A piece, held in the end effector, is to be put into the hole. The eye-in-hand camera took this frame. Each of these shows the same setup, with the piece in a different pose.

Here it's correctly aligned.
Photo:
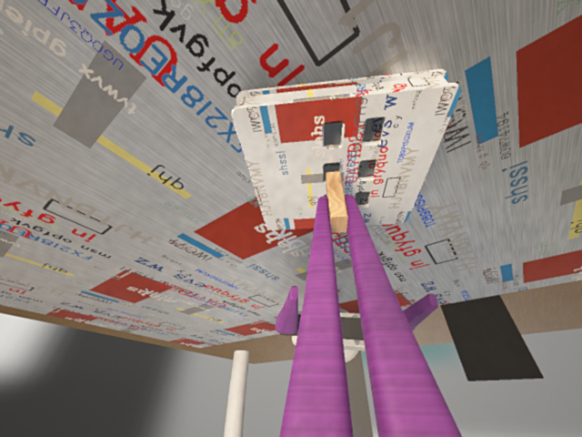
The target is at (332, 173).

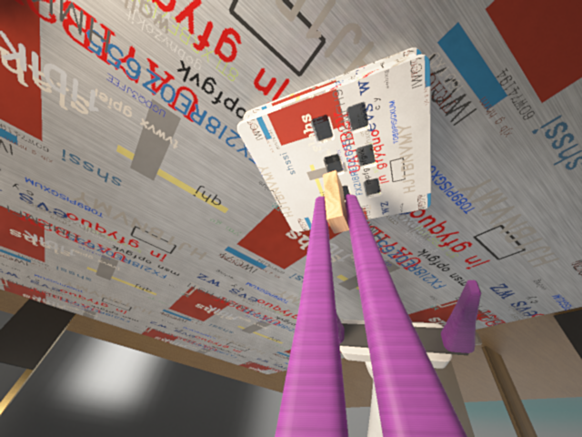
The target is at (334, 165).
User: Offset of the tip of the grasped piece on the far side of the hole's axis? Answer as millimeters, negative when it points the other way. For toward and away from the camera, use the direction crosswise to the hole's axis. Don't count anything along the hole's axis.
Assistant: -2.8
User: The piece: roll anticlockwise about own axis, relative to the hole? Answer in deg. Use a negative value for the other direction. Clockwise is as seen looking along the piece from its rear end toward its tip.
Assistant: 2
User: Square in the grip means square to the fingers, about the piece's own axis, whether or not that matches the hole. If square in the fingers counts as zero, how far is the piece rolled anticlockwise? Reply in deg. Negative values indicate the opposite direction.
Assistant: 18

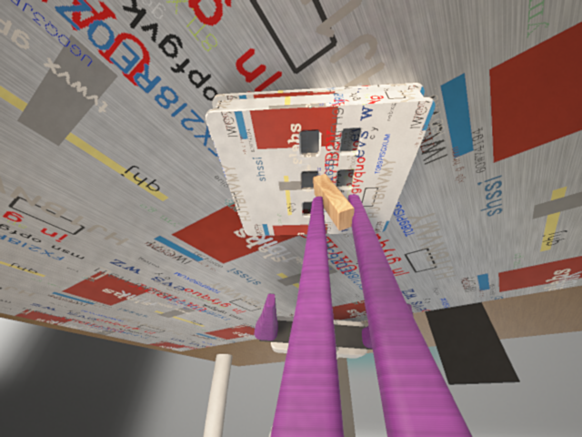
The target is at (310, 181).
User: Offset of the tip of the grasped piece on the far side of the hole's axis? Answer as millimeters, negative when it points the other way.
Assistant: 1.3
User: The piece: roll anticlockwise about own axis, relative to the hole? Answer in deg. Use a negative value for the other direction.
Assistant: 3
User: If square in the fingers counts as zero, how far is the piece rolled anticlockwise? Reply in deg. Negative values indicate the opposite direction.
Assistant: 1

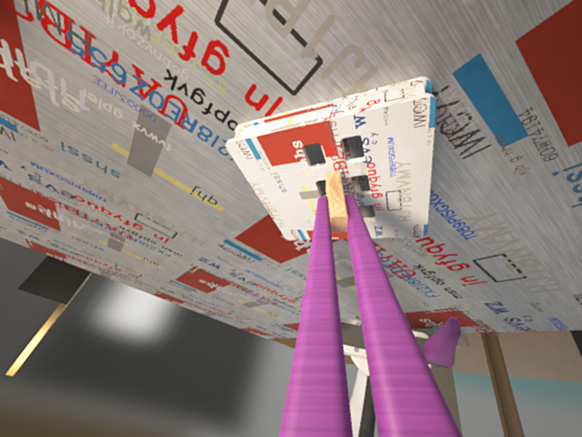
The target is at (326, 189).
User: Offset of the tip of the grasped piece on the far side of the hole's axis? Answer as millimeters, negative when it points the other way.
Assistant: -8.5
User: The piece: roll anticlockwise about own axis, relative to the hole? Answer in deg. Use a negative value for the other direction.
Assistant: -15
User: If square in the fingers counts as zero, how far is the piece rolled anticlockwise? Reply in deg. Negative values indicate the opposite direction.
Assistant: -1

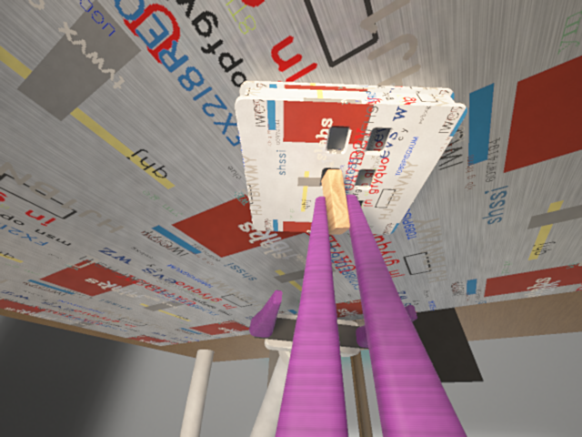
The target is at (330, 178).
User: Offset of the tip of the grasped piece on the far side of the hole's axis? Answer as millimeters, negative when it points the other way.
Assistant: -4.1
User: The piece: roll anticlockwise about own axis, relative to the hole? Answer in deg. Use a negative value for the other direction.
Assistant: -8
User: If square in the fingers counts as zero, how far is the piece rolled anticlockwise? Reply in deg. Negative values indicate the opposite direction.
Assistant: -16

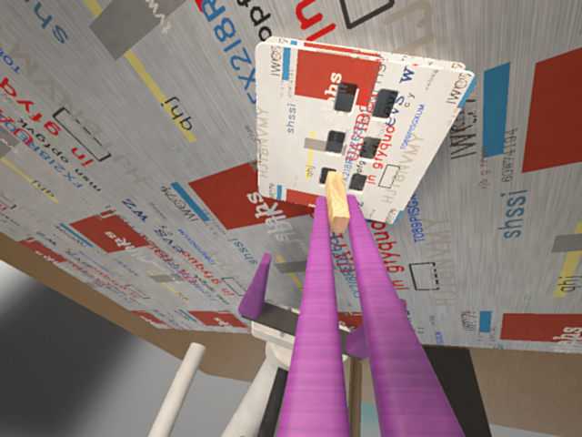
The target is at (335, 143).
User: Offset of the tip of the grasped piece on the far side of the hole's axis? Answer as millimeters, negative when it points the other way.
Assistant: 11.8
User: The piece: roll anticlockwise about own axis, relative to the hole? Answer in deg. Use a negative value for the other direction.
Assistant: -1
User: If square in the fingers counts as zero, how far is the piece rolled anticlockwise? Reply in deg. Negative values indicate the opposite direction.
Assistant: -11
